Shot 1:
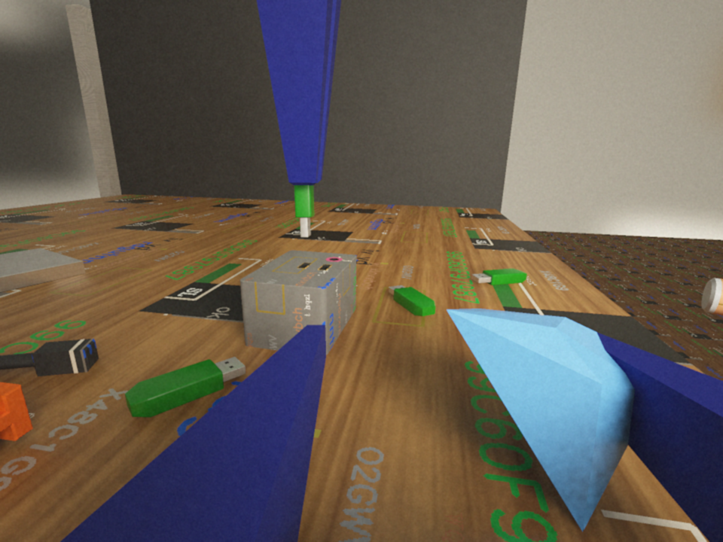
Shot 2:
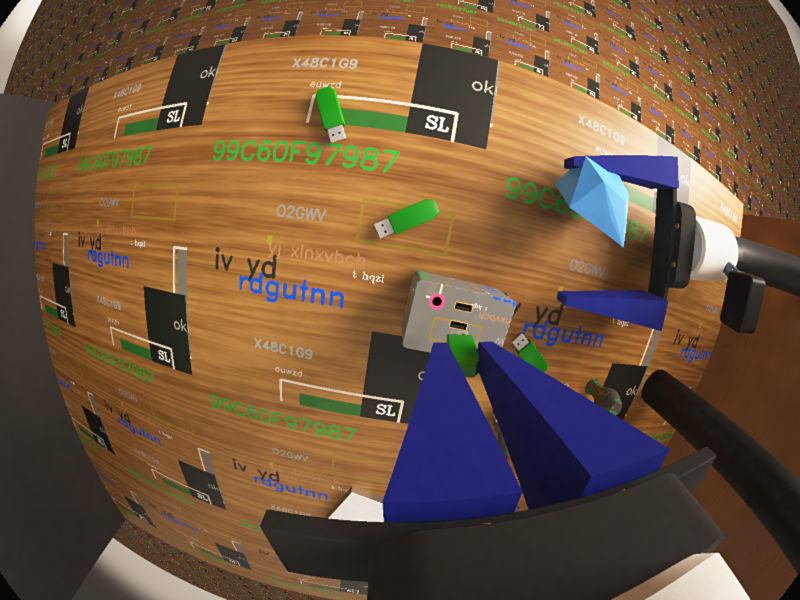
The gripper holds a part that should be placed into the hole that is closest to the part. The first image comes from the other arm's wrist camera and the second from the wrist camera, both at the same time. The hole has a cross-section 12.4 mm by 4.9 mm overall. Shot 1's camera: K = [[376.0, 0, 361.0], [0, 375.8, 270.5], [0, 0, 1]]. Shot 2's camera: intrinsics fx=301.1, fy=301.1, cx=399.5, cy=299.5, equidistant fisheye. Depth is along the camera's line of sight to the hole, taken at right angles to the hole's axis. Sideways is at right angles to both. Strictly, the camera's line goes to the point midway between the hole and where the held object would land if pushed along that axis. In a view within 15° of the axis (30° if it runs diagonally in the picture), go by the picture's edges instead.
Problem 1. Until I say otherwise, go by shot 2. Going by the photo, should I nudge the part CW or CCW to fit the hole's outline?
Nudge it 12° CW.

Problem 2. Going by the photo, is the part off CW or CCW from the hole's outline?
It's off 12° CCW.

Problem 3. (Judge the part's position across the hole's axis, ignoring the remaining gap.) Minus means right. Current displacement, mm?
2.8 mm

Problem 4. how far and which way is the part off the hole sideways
2.8 mm left

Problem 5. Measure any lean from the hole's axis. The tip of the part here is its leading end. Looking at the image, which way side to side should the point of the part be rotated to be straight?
Left

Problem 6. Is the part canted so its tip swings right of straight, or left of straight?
Right

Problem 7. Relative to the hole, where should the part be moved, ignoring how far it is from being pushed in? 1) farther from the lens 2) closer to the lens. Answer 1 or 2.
1
